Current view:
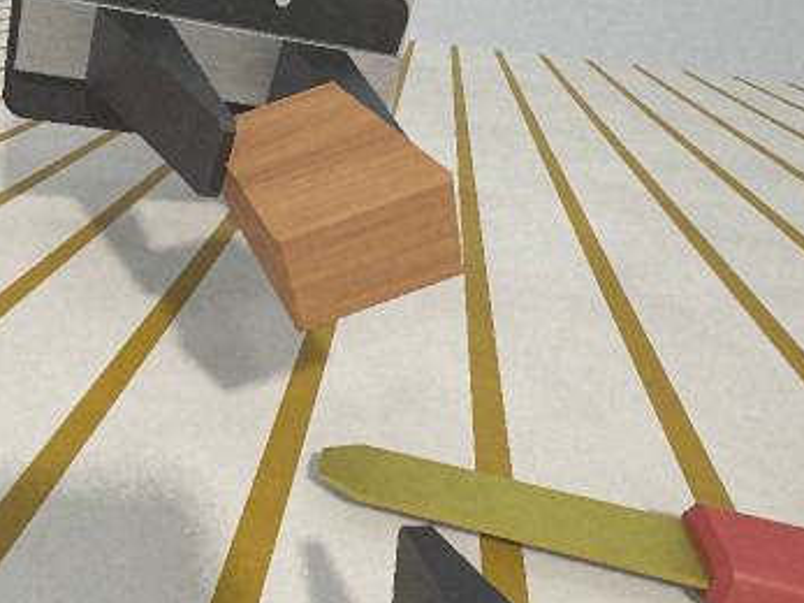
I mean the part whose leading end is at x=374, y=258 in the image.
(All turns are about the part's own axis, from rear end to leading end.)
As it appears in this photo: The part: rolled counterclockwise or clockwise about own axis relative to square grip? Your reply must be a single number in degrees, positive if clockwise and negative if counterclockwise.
-28.7

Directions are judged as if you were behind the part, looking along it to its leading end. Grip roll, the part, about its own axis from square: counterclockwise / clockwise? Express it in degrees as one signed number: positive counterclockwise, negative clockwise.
-28.7

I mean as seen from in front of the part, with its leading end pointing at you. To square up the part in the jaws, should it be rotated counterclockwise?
No
